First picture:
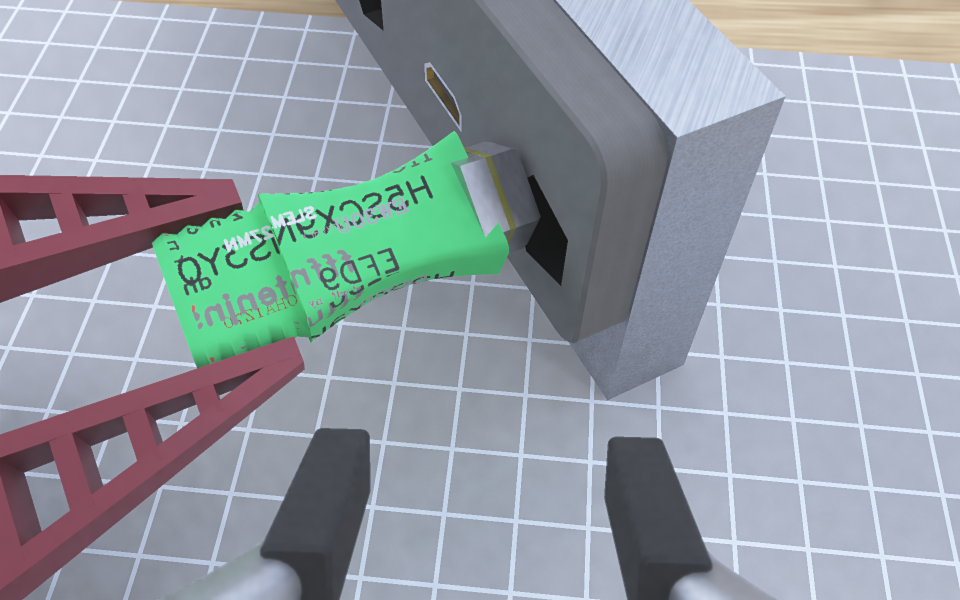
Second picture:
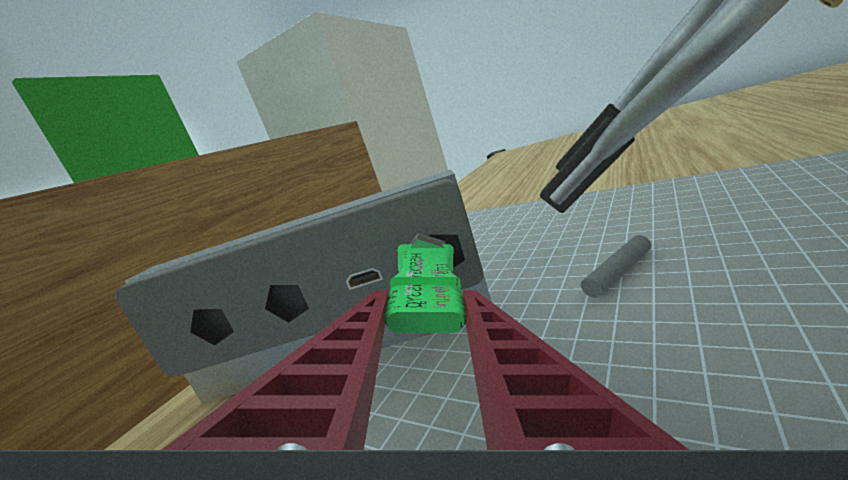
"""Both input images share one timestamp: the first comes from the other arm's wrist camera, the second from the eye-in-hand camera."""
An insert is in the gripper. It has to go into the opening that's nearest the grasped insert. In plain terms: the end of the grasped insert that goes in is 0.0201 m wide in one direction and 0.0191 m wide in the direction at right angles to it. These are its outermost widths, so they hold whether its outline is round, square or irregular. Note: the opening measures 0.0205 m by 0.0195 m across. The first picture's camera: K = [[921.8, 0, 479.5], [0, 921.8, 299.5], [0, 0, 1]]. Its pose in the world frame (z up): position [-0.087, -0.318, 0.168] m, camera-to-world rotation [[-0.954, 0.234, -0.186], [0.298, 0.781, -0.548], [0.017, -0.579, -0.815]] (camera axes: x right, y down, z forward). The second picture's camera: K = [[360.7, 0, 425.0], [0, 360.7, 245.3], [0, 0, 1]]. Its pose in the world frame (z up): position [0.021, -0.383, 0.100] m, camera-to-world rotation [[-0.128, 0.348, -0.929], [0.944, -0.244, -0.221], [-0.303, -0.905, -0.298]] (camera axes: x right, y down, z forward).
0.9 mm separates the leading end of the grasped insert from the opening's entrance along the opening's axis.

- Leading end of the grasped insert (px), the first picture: (514, 190)
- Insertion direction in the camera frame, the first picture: [0.89, -0.36, 0.28]
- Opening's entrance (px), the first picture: (539, 228)
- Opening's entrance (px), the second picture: (443, 253)
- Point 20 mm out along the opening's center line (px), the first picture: (434, 269)
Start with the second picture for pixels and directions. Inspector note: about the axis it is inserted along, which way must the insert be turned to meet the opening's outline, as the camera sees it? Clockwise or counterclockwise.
counterclockwise
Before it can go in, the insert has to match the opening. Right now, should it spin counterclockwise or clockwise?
counterclockwise
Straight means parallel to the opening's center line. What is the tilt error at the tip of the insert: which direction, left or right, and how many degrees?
Right, 2.2°
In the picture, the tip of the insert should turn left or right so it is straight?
left
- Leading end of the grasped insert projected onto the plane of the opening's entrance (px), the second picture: (425, 253)
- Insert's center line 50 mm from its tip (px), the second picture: (425, 306)
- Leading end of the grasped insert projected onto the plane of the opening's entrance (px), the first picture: (518, 189)
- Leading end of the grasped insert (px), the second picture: (425, 253)
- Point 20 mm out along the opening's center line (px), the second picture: (447, 269)
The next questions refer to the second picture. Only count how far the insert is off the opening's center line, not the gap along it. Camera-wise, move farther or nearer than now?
Farther
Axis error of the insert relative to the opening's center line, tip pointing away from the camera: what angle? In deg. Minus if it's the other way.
-0.4
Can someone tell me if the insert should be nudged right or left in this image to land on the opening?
It should be nudged right.
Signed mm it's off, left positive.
7.8 mm
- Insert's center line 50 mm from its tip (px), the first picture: (234, 286)
